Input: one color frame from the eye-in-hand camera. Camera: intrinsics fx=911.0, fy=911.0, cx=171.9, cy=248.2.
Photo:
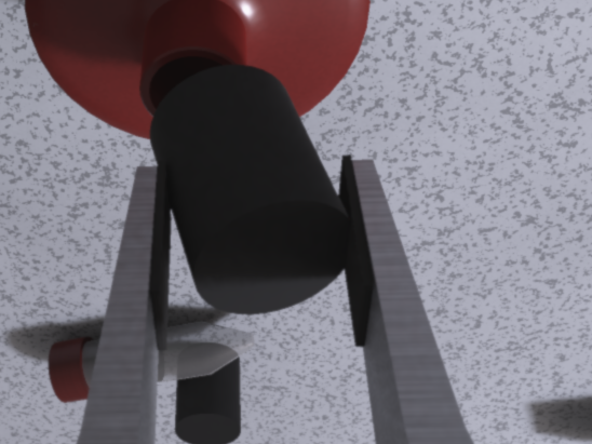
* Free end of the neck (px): (193, 92)
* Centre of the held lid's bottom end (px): (220, 123)
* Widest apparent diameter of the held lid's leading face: 146 px
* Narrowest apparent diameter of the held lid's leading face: 107 px
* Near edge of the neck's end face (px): (193, 47)
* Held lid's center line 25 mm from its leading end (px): (269, 248)
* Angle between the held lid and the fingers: 14°
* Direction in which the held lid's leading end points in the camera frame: [-0.22, -0.73, 0.65]
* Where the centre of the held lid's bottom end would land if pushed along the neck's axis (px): (220, 97)
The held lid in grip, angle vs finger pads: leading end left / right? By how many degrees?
Left, 14°
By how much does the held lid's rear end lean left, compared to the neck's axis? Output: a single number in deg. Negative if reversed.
-15
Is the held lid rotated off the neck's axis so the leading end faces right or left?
Left
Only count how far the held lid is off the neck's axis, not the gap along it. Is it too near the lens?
No
